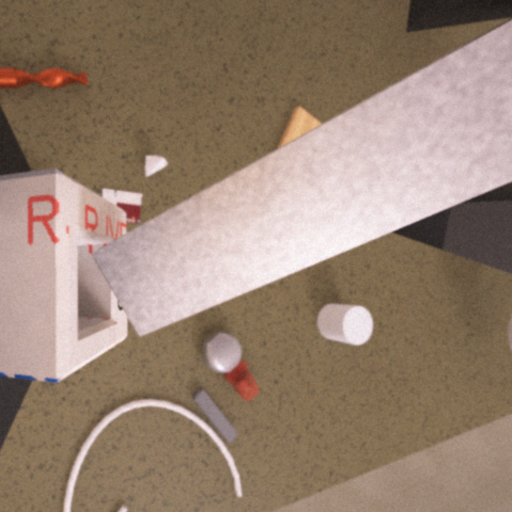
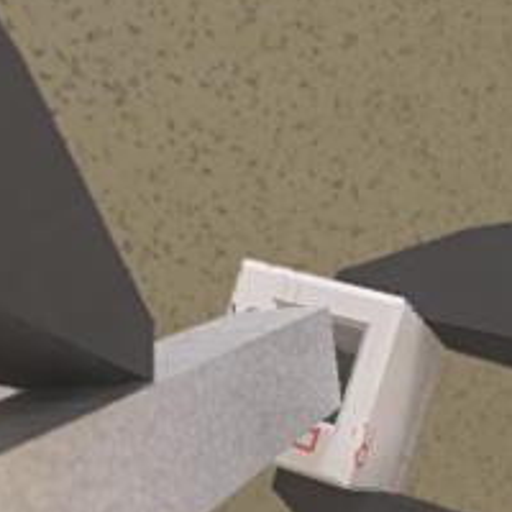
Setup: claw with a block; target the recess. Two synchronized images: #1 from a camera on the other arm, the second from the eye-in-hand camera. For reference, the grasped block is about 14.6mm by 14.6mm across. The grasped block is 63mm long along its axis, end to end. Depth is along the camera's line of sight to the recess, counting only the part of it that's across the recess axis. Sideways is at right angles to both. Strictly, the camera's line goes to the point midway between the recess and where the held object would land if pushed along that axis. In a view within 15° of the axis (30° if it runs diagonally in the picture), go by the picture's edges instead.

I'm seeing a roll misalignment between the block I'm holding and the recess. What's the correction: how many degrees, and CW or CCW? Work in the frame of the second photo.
17° CW

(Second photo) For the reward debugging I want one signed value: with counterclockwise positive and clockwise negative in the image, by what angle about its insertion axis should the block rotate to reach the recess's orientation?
-17°

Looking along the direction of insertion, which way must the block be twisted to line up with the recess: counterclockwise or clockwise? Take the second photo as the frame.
clockwise

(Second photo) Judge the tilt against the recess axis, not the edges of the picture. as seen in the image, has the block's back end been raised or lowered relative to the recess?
it's been lowered.

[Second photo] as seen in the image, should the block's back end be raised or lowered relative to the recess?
it should be raised.

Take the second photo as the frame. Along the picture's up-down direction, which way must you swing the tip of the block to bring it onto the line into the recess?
Downward
